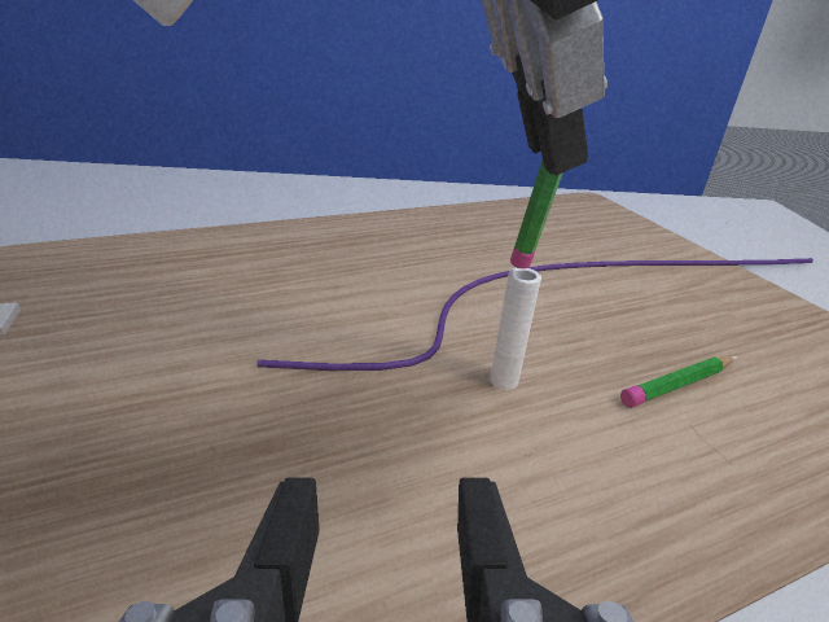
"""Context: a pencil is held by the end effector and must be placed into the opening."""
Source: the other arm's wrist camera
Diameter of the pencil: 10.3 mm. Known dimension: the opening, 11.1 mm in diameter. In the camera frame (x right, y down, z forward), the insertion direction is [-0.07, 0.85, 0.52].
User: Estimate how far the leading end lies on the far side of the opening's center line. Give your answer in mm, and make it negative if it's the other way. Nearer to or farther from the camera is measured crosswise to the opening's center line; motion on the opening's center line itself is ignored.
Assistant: -1.2

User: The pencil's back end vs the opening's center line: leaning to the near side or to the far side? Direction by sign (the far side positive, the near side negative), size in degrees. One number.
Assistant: -10

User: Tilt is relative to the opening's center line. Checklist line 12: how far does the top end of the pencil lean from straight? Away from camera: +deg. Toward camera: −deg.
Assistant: -10°

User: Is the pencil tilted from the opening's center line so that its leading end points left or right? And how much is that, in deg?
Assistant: Left, 6°
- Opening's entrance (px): [525, 274]
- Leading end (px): [519, 263]
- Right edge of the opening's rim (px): [536, 276]
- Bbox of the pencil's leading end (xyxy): [511, 258, 528, 269]
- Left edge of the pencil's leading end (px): [511, 261]
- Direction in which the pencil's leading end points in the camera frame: [-0.13, 0.72, 0.68]
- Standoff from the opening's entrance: 5.9 mm
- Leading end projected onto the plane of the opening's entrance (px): [517, 274]
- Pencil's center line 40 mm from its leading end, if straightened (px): [534, 184]
